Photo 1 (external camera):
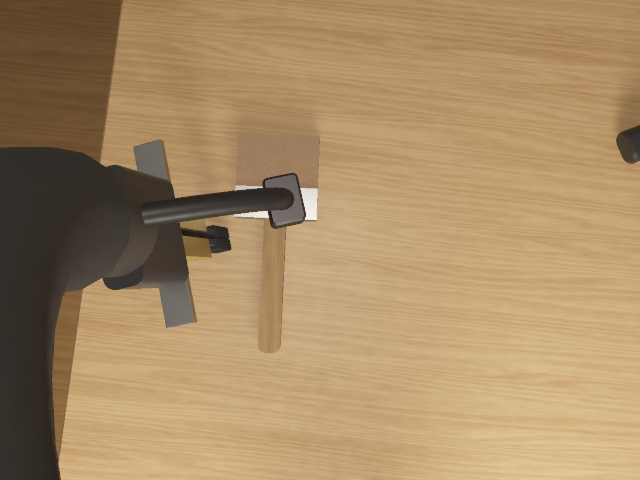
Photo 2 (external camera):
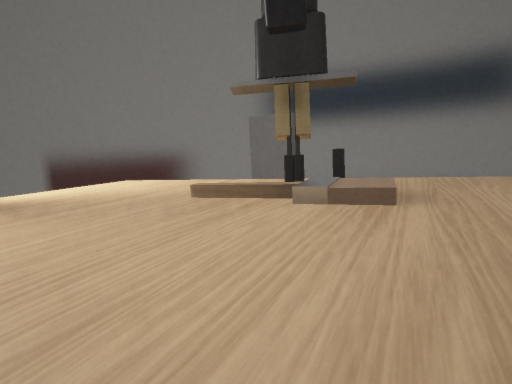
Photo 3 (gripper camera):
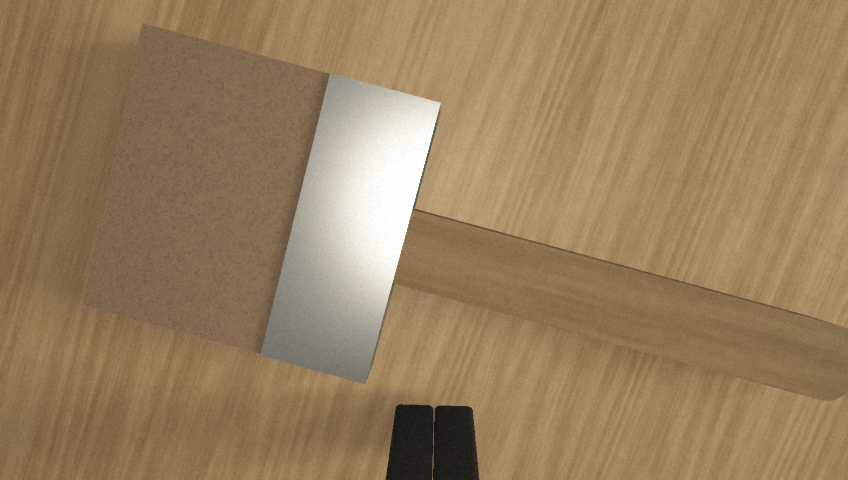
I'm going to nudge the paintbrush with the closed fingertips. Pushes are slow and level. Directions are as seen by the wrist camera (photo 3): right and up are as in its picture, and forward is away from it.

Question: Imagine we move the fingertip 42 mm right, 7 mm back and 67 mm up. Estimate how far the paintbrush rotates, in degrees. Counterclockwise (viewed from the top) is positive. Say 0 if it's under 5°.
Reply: 30

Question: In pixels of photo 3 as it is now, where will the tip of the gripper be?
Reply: (606, 166)

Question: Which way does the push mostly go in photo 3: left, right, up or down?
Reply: up

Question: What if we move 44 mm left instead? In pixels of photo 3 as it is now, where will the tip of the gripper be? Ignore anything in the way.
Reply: (264, 429)

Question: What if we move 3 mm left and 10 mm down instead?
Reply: (420, 468)
